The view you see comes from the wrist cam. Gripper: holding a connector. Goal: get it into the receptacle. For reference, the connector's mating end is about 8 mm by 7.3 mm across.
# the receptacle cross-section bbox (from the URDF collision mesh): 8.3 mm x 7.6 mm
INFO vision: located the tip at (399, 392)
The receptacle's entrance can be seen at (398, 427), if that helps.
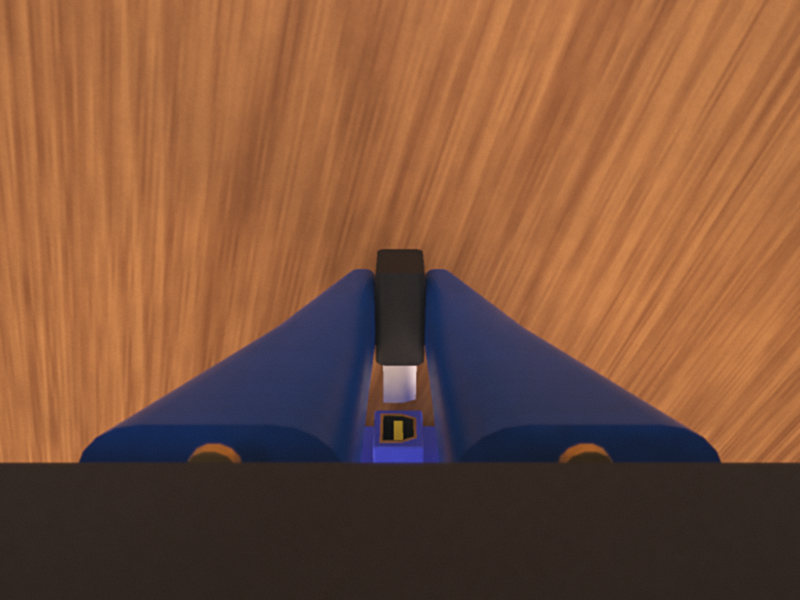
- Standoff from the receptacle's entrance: 12 mm
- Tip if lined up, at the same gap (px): (398, 390)
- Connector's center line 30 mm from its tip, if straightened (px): (399, 282)
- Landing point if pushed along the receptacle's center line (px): (399, 429)
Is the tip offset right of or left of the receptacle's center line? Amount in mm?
0 mm
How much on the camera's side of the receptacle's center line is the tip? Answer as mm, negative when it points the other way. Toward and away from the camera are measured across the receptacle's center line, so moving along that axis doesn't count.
1
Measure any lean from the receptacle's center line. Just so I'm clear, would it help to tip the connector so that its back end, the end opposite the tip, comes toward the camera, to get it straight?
Yes
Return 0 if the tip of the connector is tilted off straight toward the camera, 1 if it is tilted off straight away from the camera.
0
